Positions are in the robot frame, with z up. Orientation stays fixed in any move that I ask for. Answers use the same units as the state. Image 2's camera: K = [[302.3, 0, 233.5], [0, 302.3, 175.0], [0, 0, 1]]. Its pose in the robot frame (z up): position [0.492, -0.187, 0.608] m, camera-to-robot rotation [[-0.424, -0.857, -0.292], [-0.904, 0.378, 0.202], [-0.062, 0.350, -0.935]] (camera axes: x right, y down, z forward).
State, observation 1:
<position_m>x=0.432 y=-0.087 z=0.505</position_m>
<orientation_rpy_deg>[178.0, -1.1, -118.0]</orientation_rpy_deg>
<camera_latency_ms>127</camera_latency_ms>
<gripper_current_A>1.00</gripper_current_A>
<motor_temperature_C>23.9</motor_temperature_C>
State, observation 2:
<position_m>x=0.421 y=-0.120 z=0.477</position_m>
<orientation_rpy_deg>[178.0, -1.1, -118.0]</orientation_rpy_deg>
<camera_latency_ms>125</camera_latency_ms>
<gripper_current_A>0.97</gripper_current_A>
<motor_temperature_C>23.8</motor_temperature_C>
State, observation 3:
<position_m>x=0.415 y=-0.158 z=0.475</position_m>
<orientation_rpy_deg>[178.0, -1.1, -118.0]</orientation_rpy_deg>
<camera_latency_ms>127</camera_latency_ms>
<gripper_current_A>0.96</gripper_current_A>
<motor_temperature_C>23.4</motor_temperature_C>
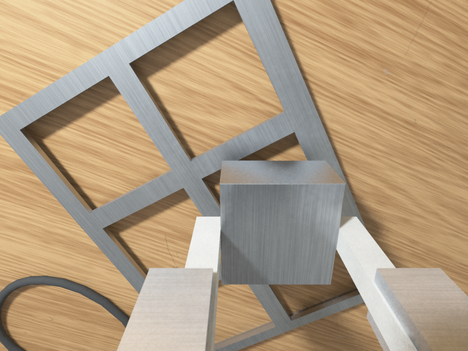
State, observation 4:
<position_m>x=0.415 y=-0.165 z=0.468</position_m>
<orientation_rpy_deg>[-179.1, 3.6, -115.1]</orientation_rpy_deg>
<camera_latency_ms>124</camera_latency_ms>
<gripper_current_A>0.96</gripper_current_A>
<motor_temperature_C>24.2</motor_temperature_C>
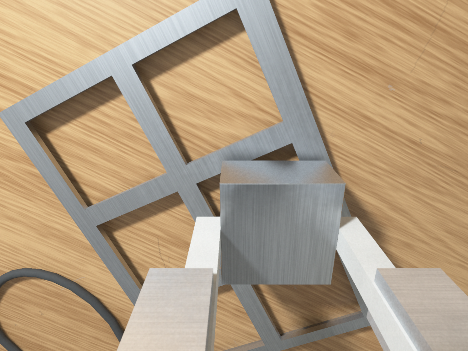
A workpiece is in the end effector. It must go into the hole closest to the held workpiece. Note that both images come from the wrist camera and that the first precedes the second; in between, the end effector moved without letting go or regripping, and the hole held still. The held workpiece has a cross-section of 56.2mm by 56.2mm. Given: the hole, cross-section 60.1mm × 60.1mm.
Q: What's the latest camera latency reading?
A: 124 ms
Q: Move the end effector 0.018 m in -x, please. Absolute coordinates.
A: x=0.397 y=-0.165 z=0.468
